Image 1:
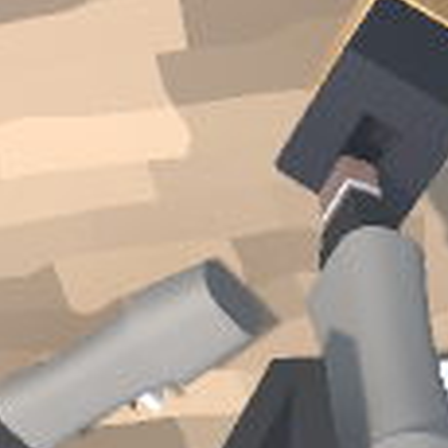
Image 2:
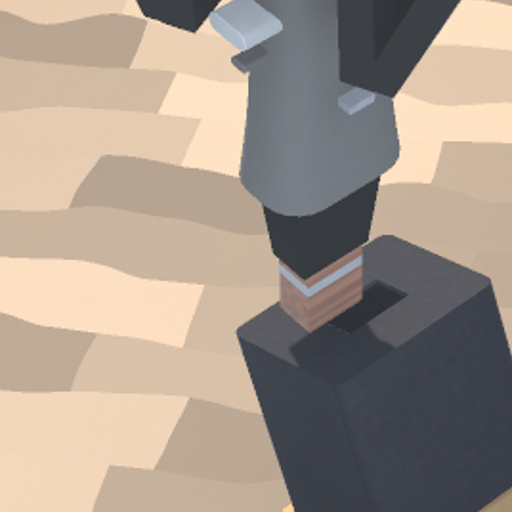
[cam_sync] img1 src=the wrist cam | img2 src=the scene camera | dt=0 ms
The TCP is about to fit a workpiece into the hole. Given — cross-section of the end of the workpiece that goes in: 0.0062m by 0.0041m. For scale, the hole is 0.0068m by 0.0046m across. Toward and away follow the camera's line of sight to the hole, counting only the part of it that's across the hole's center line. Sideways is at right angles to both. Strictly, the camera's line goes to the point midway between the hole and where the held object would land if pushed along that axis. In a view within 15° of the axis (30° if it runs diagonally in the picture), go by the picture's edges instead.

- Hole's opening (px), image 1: (368, 145)
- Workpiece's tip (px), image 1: (346, 178)
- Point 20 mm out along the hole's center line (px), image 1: (326, 226)
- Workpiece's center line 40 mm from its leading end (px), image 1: (393, 434)
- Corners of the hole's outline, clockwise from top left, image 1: (365, 113), (399, 134), (371, 176), (338, 156)
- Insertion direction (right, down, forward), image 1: [0.34, -0.39, 0.85]
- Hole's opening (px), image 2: (362, 306)
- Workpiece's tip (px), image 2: (321, 304)
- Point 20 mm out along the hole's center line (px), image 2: (306, 120)
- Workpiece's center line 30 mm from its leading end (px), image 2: (319, 60)
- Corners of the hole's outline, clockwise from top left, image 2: (319, 317), (375, 281), (405, 295), (349, 332)
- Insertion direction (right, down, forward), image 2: [0.24, 0.88, 0.40]
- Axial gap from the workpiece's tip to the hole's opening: 2.5 mm
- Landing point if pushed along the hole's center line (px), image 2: (328, 327)
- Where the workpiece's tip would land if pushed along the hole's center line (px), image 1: (350, 169)
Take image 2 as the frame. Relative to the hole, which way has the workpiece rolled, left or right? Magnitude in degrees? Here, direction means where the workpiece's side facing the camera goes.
0°
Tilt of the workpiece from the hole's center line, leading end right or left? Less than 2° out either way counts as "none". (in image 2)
Left
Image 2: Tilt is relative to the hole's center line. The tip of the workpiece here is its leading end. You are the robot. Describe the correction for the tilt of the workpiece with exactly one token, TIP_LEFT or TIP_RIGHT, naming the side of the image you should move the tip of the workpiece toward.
TIP_RIGHT
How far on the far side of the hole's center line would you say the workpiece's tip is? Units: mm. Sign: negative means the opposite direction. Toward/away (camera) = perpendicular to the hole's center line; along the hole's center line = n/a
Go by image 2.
-1.8
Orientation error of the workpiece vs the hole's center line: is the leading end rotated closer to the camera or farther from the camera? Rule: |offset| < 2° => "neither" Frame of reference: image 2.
Farther
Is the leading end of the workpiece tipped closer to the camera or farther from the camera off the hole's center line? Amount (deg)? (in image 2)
Farther, 18°
